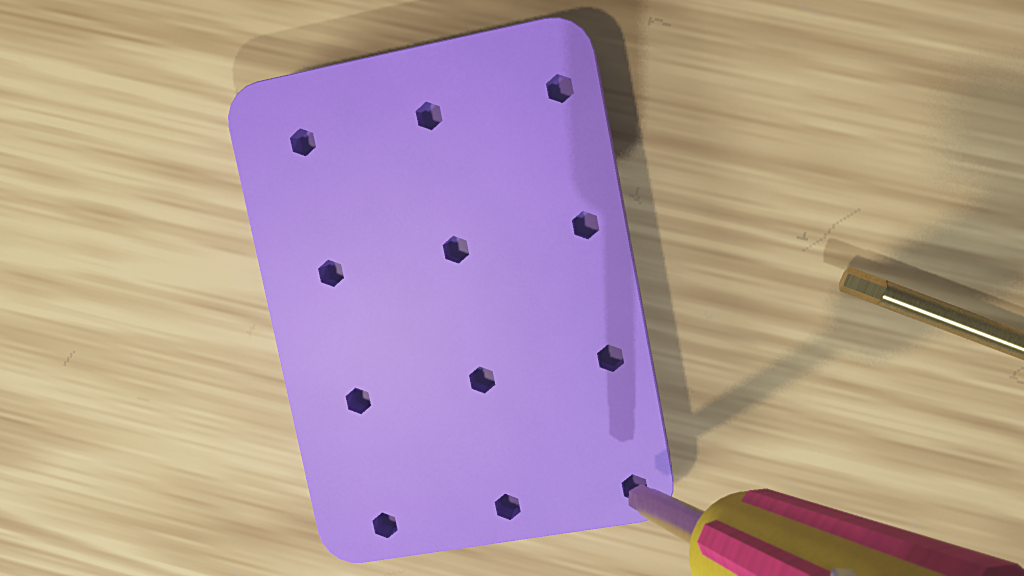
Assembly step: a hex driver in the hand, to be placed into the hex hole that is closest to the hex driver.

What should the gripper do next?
Swing the hex driver's rear end 12.6° left and 12.4° farther from the camera, pivoting on its leading end. Turn it 13.0° counterclockwise, as seen from its rear end. Move the hex driver 1.3 mm left and 3.7 mm farther from the camera. Then guide it straight in.
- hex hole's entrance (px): [634, 487]
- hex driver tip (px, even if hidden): [640, 498]
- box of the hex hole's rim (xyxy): [621, 474, 648, 500]
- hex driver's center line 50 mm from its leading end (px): [701, 529]
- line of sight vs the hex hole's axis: 18.3°
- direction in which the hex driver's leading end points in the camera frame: [-0.10, 0.10, 0.99]
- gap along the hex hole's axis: 19.0 mm
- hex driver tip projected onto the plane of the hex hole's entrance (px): [639, 473]
